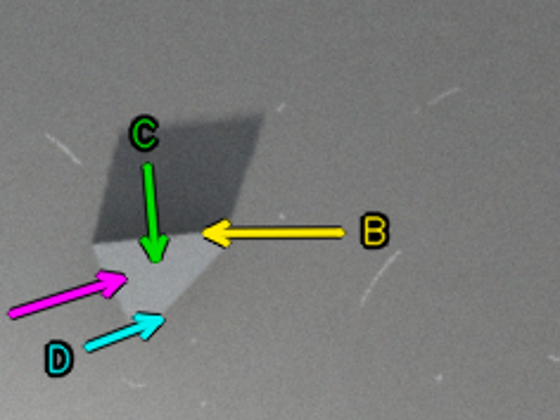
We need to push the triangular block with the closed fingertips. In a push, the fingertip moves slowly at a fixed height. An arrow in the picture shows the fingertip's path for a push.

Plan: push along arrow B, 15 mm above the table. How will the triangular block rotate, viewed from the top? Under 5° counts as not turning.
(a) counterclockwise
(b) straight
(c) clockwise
a
